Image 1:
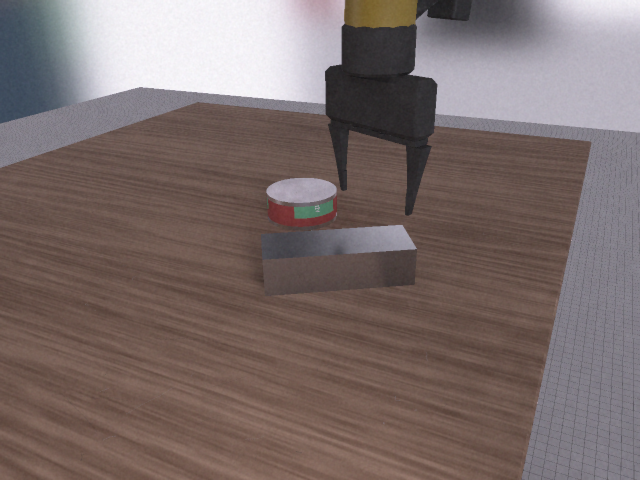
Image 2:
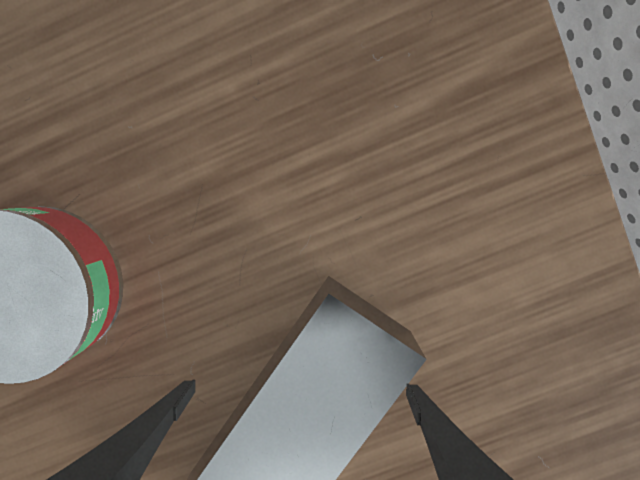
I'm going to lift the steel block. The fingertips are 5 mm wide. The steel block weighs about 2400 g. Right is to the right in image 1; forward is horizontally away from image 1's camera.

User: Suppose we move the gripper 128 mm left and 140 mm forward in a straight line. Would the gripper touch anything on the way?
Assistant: No
